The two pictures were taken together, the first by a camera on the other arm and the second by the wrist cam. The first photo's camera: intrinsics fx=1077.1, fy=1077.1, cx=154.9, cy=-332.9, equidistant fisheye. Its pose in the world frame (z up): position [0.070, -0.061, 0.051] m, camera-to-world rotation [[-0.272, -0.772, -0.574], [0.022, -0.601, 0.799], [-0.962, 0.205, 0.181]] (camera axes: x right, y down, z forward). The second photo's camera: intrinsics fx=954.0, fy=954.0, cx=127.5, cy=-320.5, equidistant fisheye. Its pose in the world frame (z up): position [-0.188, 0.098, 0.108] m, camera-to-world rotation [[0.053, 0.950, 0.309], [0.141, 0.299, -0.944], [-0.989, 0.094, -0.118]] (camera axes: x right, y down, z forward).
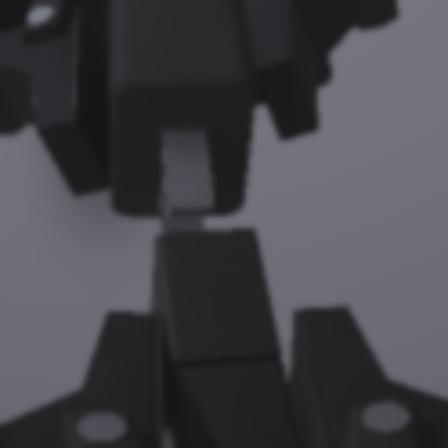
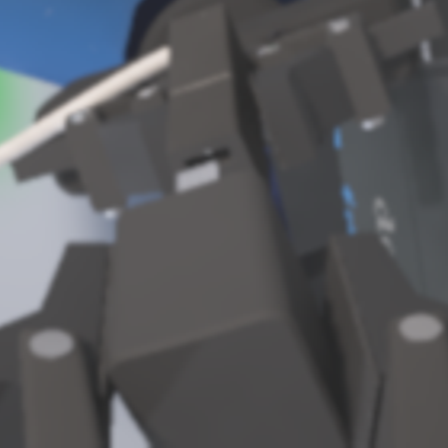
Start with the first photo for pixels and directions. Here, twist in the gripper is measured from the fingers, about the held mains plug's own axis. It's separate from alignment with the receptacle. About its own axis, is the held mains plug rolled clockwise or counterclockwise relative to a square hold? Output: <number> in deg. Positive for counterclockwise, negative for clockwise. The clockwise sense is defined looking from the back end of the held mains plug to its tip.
21

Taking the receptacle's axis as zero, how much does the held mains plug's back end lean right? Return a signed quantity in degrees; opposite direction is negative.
2

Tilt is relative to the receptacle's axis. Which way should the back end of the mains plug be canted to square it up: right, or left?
It should be canted left.

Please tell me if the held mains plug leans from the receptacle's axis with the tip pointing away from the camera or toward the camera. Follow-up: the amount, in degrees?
Toward, 5°

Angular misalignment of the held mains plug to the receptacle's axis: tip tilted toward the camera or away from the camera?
Toward

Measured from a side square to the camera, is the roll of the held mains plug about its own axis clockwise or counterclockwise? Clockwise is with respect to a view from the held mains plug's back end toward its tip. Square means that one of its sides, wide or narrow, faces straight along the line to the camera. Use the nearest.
Counterclockwise

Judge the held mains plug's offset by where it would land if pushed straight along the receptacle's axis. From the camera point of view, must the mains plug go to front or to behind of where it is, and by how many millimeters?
To front, 4.5 mm

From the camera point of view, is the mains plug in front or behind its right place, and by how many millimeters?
Behind, 4.5 mm

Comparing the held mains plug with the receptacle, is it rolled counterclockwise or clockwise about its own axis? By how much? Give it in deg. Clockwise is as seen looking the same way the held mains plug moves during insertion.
0°
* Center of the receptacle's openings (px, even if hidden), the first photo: (201, 276)
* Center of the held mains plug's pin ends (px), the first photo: (188, 243)
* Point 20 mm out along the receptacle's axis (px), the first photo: (184, 166)
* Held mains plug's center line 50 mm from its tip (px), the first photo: (170, 32)
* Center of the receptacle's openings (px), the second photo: (222, 188)
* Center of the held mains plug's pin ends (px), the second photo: (212, 201)
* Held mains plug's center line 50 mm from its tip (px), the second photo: (235, 418)
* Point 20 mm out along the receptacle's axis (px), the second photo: (227, 263)
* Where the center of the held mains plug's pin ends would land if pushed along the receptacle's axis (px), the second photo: (210, 168)
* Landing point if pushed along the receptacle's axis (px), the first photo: (196, 296)
